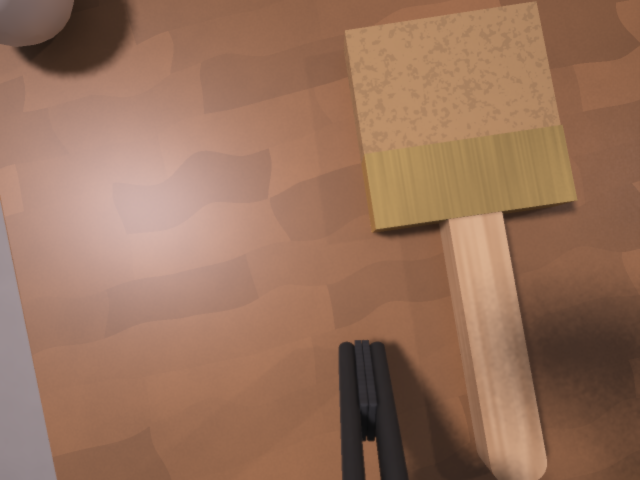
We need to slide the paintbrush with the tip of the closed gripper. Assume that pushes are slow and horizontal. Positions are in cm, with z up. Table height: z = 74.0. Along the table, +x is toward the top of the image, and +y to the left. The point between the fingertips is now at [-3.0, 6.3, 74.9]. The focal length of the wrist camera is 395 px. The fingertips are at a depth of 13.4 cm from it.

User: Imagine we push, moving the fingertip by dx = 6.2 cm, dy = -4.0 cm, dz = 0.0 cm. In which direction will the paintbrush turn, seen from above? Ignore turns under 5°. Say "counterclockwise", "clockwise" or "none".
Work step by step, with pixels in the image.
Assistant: The push goes from [361, 356] to [475, 174].
In the image, it goes mostly up.
The center of mass is at [463, 187].
The push's line passes through the center of mass.
Pushing up, through the center of mass, slides it with almost no turn.
Answer: none
